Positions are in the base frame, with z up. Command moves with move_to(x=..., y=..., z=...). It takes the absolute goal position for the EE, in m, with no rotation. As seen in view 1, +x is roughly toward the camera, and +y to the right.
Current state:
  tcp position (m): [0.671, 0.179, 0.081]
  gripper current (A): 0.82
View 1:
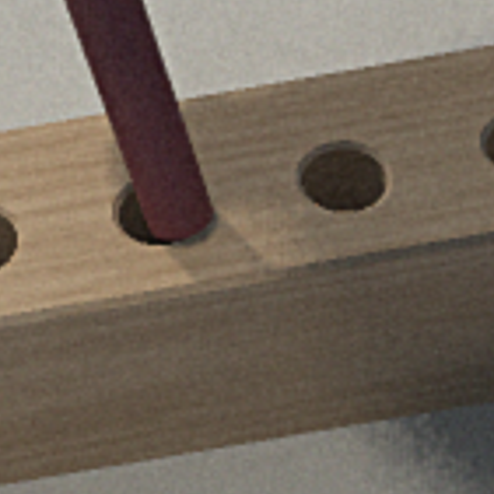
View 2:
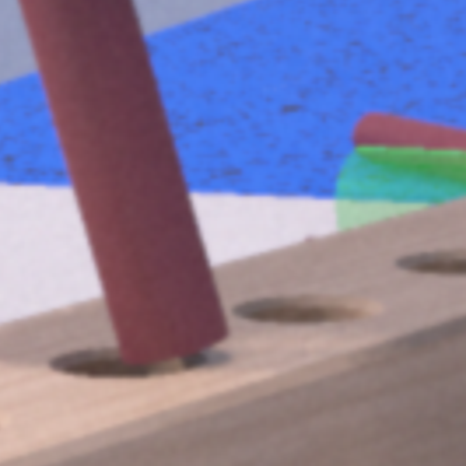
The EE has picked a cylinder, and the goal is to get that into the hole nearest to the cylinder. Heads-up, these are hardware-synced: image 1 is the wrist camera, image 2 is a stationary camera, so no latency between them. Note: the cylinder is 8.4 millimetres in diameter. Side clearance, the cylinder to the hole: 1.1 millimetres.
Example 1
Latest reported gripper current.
0.82 A
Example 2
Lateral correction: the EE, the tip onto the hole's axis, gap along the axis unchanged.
move_to(x=0.669, y=0.176, z=0.081)
